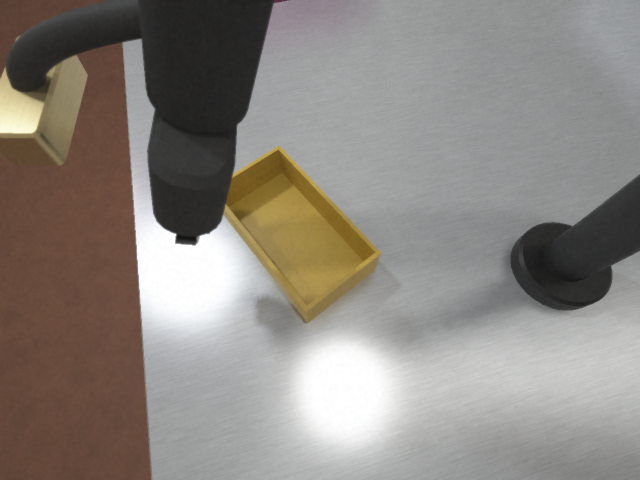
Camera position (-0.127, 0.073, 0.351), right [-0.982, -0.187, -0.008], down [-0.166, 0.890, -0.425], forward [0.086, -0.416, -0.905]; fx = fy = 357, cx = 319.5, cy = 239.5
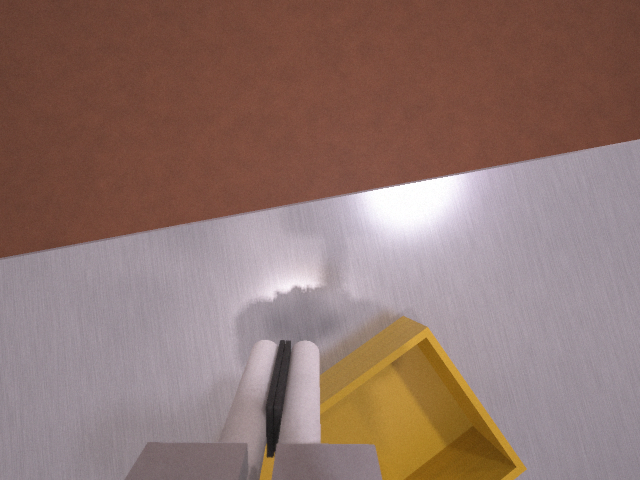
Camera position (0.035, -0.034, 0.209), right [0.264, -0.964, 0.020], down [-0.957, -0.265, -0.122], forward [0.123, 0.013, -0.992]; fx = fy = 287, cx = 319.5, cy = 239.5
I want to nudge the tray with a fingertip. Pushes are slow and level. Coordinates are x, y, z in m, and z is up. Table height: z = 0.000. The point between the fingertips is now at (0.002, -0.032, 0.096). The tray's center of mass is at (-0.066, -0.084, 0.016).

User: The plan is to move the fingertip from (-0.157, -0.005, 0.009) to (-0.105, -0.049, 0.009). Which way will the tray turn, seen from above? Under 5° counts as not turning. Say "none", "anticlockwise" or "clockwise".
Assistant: none
